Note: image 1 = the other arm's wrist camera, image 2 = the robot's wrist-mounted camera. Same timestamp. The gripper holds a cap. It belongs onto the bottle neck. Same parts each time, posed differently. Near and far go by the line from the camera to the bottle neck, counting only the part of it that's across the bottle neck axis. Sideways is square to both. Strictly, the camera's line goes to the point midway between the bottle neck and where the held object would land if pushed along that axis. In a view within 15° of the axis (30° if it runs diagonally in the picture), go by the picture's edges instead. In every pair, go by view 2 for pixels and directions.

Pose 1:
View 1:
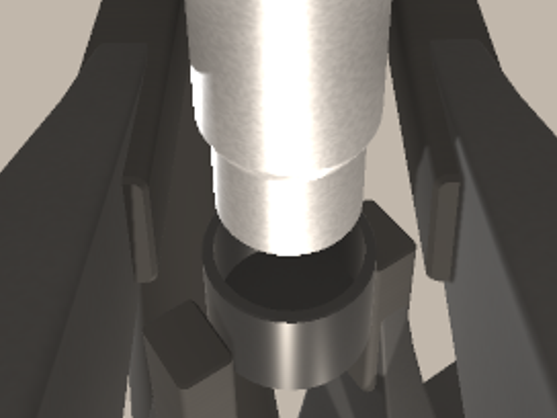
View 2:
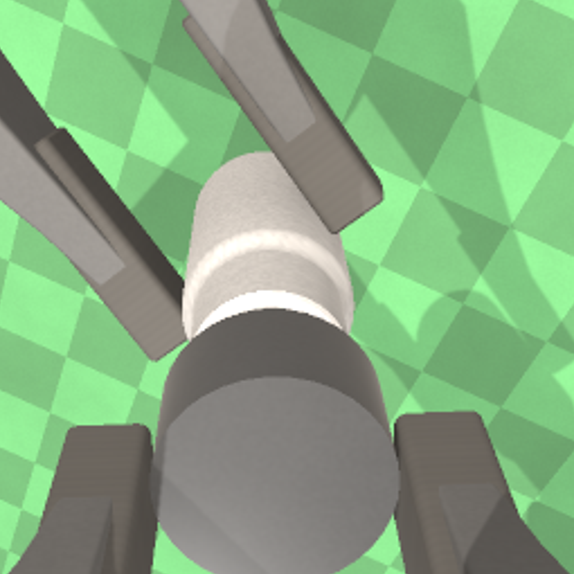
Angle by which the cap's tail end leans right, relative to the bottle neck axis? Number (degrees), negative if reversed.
0.0
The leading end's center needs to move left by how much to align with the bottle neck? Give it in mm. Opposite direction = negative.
0.0
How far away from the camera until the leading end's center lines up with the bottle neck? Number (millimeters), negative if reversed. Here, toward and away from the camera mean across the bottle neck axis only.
0.0
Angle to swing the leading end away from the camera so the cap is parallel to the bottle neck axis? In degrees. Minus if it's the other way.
0.0
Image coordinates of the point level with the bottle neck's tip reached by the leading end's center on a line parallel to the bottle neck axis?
[269, 368]
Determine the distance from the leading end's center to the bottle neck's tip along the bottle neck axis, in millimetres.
10.9

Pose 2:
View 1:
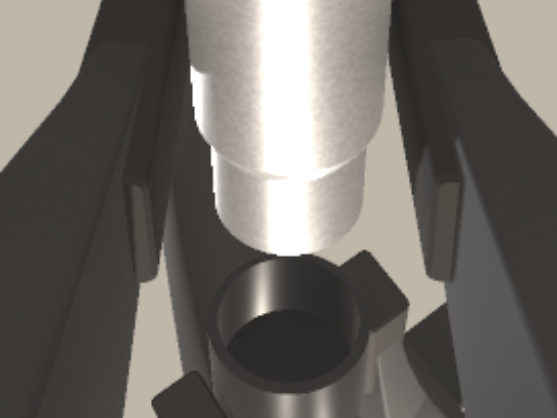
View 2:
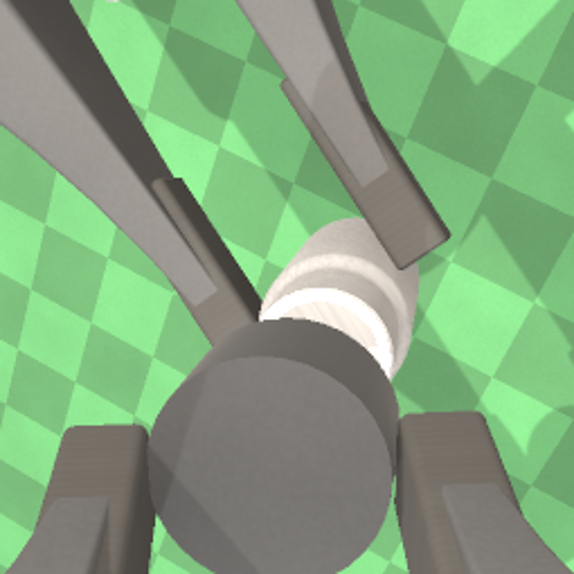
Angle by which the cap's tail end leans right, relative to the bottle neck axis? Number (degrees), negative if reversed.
-0.1
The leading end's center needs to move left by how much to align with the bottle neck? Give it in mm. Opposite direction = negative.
-0.2
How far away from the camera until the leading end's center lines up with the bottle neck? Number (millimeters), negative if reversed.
-0.1
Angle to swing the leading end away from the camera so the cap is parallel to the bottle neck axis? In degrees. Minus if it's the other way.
0.1
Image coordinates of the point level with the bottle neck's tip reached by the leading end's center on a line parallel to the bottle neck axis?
[318, 360]
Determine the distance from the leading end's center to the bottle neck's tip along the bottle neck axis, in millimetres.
29.1

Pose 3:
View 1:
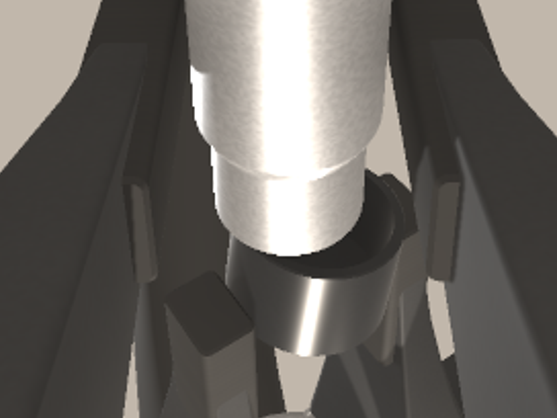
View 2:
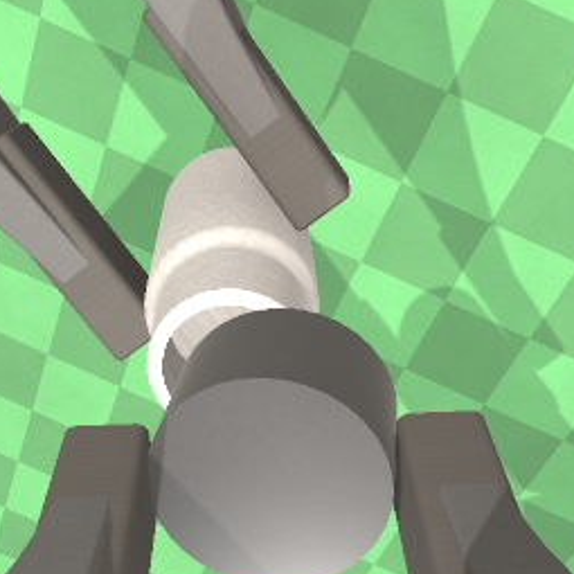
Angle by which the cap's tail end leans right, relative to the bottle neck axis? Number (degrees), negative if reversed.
-8.3
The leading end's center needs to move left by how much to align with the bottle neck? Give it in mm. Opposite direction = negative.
6.8
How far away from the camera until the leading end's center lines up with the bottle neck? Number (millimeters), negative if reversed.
-1.1
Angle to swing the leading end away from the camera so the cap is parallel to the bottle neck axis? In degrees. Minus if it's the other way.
0.5
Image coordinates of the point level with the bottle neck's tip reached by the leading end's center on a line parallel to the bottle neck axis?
[283, 375]
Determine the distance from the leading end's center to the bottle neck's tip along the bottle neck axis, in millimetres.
8.8

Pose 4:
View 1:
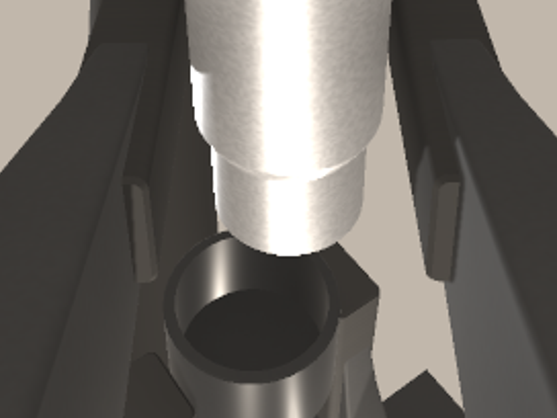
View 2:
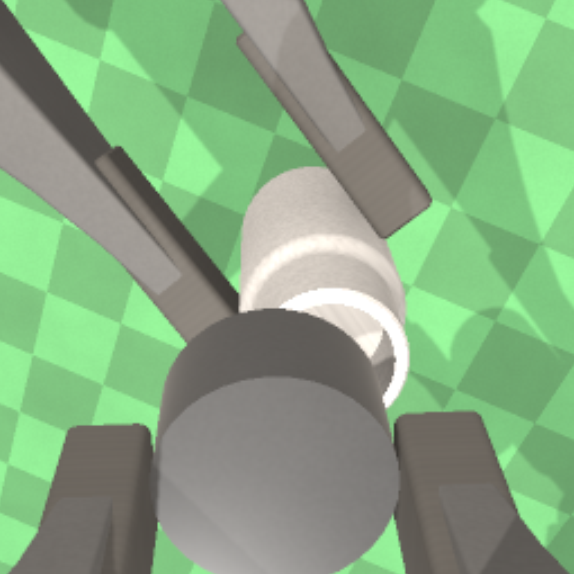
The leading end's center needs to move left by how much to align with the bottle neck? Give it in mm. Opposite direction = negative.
-7.9
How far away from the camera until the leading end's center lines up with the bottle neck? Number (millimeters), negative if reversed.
2.1
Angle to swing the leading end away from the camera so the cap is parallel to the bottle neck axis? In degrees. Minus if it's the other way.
2.3
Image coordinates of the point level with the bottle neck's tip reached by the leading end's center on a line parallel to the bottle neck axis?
[269, 356]
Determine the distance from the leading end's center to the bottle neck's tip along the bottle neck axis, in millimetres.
15.8

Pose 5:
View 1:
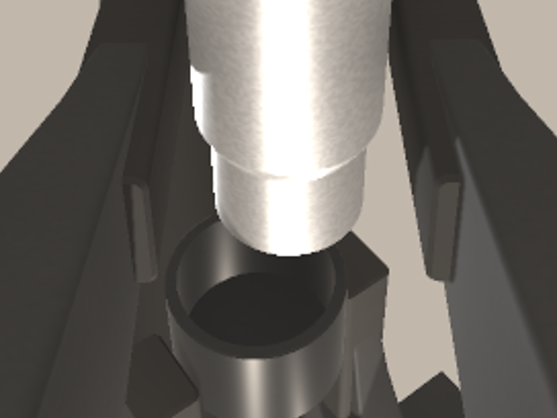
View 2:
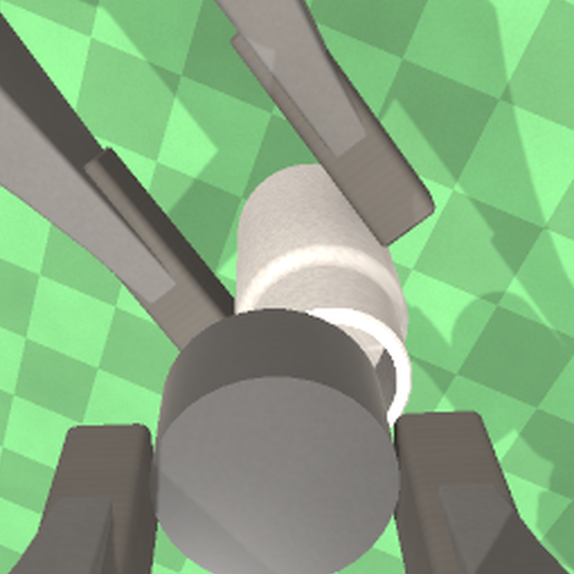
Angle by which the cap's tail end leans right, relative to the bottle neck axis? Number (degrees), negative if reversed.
0.0
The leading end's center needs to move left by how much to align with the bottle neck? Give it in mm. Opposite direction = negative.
-7.5
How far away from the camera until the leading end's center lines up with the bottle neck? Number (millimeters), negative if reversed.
2.7
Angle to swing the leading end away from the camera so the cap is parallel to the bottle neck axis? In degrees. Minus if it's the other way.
0.0
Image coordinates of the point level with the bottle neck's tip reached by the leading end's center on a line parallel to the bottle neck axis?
[269, 372]
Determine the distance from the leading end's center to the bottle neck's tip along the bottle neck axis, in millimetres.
9.8
